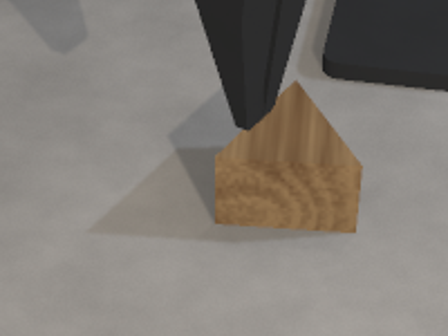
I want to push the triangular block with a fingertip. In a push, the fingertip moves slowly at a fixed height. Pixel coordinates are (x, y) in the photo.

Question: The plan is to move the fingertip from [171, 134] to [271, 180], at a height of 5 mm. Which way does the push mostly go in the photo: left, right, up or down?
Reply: right

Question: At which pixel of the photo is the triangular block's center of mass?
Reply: [289, 166]

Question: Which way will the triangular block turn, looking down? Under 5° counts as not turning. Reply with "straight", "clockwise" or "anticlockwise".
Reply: straight
